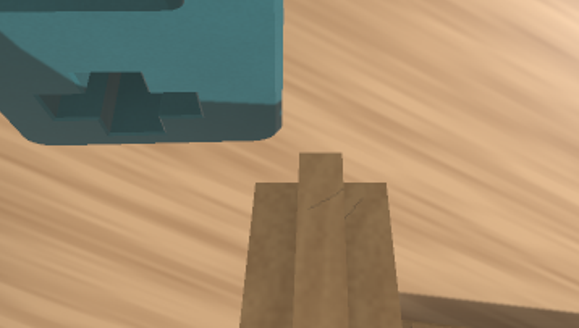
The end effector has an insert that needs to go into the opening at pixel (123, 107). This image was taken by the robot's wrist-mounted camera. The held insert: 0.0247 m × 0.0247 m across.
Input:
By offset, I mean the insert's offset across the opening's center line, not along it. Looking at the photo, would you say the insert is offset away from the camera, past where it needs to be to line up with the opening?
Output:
Yes
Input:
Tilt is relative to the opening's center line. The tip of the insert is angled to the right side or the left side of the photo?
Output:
It is angled to the right side.
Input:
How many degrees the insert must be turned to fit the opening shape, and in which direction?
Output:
2.8° clockwise
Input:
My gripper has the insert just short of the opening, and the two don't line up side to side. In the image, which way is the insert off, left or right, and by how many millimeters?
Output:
Right, 38.3 mm
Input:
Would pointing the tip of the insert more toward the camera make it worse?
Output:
No
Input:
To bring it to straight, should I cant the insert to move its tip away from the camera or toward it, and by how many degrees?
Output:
Tip toward the camera, 19.2°
